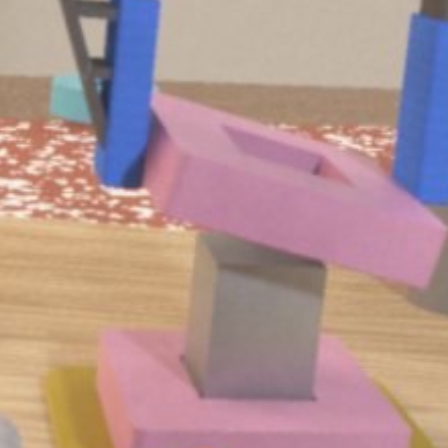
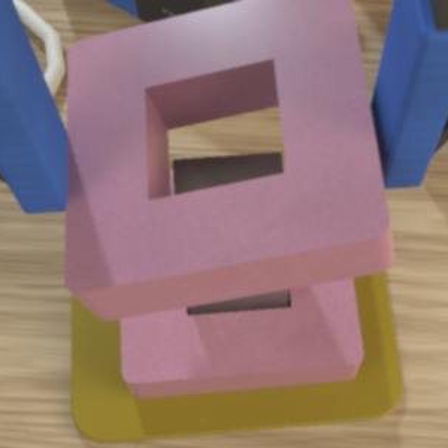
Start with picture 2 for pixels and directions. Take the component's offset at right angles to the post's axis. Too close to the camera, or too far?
Too far.
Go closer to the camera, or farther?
Closer.
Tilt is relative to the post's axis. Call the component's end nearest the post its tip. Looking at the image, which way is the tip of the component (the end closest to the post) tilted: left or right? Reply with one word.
right
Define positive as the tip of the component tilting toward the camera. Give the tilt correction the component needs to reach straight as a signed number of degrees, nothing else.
-2
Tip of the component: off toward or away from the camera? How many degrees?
Toward, 2°
